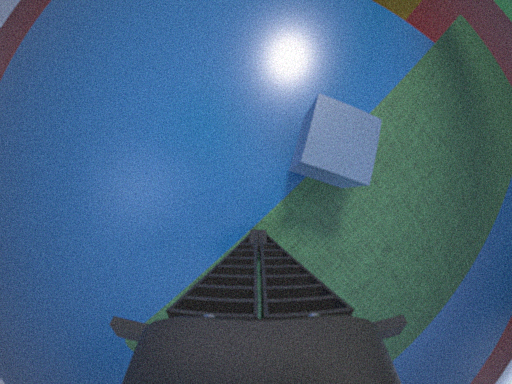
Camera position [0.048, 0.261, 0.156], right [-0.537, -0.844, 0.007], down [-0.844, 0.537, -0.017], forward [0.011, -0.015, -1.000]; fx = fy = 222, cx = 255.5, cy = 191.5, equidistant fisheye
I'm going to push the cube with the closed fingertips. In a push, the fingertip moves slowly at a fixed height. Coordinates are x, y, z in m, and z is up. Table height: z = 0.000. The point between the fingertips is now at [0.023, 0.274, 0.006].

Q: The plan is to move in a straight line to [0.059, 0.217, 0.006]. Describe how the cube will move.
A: It slides, and turns clockwise by about 25° (seen from above).

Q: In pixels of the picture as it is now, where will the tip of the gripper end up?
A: [298, 148]

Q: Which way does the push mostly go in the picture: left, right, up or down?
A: up

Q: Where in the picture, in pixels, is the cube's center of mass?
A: [333, 146]
